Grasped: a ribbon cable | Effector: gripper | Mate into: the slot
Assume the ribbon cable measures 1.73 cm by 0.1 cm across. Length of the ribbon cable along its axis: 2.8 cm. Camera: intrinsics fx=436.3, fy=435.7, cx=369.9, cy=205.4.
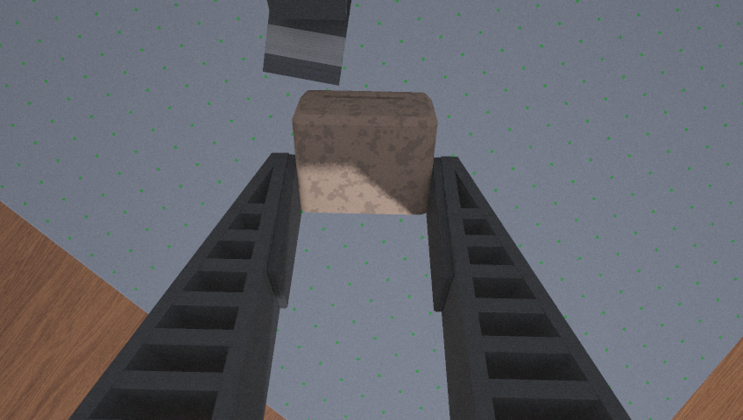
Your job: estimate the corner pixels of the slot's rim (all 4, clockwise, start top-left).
(324, 94), (403, 95), (404, 98), (323, 97)
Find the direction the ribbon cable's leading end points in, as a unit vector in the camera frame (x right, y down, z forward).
[-0.17, 0.95, 0.27]
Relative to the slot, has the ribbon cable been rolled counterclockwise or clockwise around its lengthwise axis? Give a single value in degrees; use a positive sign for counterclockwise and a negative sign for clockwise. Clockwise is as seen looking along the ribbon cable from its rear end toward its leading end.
-9
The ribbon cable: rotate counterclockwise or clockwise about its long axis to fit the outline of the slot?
Counterclockwise
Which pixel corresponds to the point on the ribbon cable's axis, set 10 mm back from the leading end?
(306, 30)
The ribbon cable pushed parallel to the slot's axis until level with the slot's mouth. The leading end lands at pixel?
(301, 94)
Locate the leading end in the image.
(300, 78)
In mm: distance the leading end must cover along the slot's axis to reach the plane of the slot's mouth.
3.6 mm
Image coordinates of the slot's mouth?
(364, 96)
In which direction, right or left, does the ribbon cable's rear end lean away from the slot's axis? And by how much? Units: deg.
Right, 10 degrees
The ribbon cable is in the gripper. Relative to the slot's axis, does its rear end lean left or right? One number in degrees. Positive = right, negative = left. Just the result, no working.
10
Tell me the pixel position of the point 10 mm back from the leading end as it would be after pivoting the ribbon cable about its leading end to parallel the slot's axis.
(297, 31)
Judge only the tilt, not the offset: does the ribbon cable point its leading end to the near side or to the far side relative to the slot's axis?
Near side
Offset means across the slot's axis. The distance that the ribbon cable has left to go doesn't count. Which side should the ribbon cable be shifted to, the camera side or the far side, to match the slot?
The camera side, 1.8 mm.
